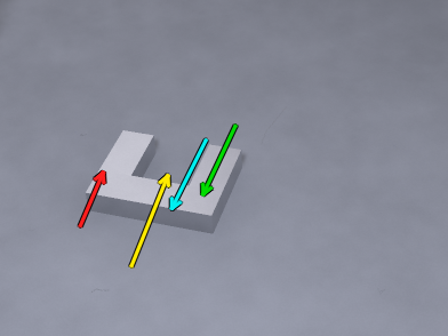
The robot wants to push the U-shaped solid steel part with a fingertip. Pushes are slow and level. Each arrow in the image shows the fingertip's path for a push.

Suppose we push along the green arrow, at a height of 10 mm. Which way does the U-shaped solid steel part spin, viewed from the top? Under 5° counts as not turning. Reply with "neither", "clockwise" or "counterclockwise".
clockwise
